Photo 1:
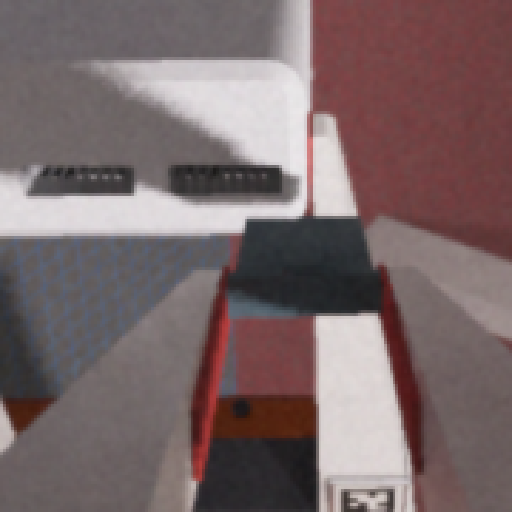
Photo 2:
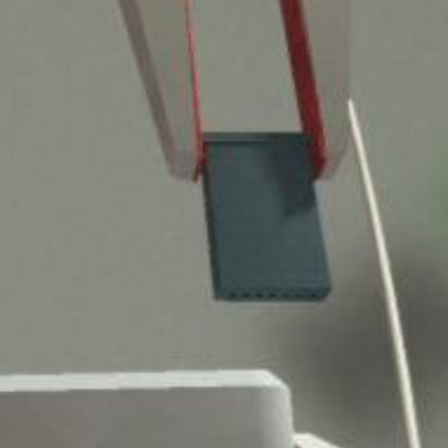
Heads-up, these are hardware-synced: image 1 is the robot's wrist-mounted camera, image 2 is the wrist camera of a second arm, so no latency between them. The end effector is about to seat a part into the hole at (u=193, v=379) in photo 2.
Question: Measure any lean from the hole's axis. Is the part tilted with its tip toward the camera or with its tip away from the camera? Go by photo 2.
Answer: It's tilted 12° with its tip toward the camera.

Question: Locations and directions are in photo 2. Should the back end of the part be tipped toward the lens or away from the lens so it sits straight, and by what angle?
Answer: Toward the lens, 12°

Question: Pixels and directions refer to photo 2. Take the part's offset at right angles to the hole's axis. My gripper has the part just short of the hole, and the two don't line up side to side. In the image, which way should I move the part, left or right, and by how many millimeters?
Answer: Left, 13 mm

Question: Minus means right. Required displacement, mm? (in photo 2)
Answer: 13 mm
